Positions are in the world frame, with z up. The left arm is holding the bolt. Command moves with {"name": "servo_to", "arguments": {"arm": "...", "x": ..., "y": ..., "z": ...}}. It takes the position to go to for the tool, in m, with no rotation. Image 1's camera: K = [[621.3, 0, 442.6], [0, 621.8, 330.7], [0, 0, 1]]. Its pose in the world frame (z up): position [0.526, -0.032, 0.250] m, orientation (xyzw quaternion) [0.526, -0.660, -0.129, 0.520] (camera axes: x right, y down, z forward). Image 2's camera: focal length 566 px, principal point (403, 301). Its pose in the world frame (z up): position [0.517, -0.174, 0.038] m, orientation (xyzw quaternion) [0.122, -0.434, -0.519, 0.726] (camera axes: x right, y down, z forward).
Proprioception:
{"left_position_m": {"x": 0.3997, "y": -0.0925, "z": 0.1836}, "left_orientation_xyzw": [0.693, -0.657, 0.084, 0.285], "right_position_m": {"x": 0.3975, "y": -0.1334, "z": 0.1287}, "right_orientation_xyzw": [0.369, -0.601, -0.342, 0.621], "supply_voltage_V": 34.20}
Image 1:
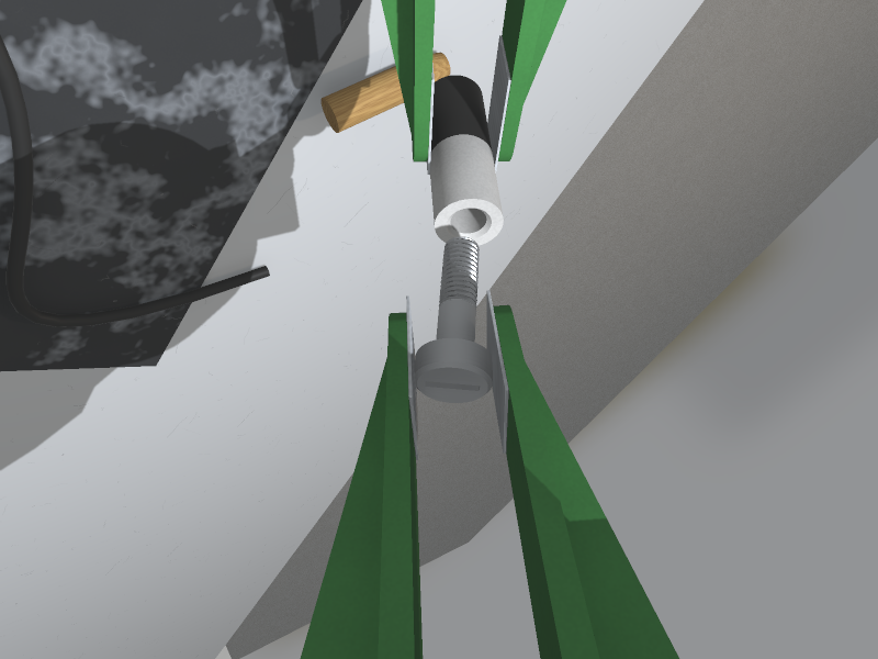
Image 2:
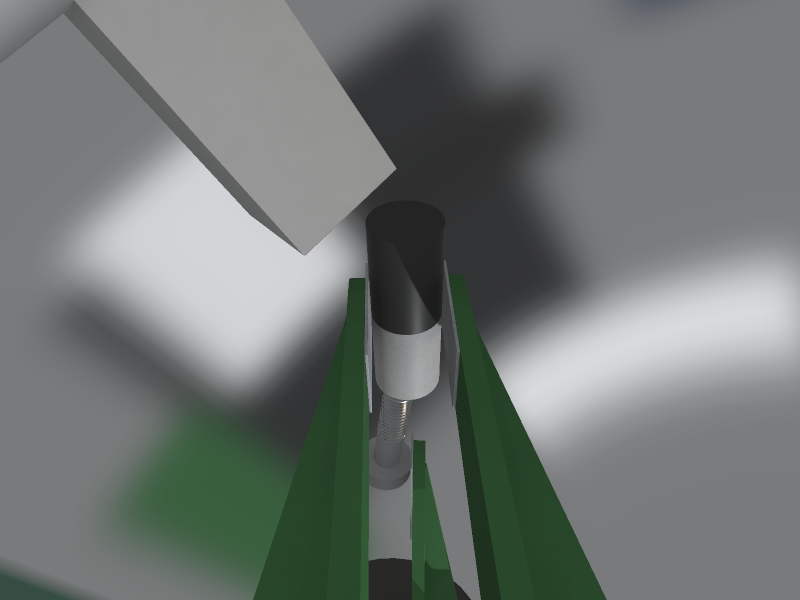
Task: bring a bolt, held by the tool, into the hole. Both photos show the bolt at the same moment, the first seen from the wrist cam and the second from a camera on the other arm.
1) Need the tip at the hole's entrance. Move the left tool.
{"name": "servo_to", "arguments": {"arm": "left", "x": 0.4008, "y": -0.0987, "z": 0.1780}}
